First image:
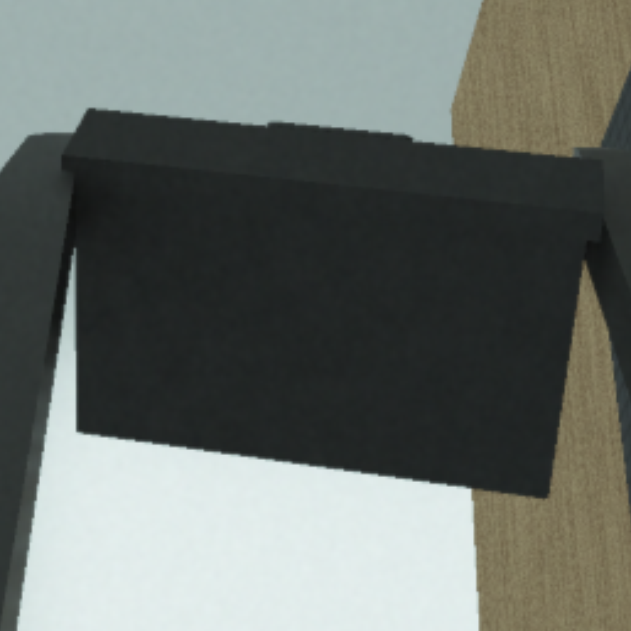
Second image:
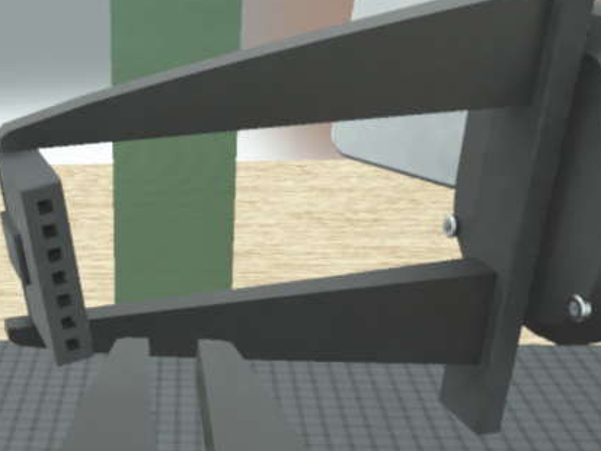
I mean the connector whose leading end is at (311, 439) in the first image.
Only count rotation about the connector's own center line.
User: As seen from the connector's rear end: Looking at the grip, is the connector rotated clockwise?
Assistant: yes
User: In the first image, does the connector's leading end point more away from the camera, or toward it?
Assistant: away
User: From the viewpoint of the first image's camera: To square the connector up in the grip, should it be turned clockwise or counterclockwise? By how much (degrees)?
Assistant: counterclockwise, 10°
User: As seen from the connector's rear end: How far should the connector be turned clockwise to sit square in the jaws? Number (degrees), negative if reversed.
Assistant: -10
